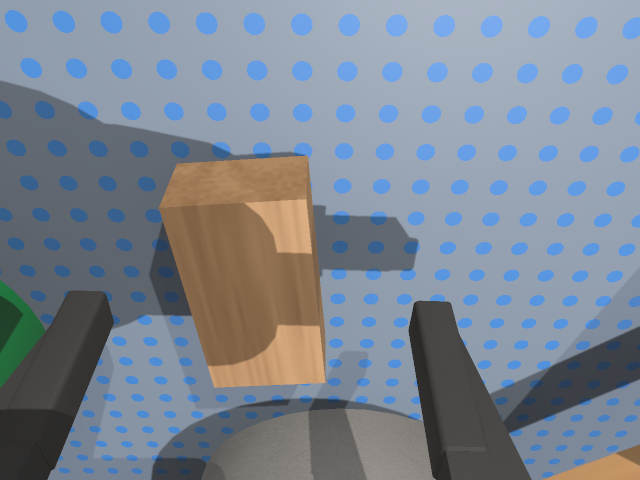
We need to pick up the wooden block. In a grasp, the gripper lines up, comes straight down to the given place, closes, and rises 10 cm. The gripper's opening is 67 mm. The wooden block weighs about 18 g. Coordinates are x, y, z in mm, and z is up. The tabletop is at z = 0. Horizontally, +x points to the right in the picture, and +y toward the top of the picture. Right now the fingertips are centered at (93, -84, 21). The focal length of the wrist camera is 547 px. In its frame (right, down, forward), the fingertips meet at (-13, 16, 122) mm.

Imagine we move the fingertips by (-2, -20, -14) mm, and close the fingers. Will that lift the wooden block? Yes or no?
Yes
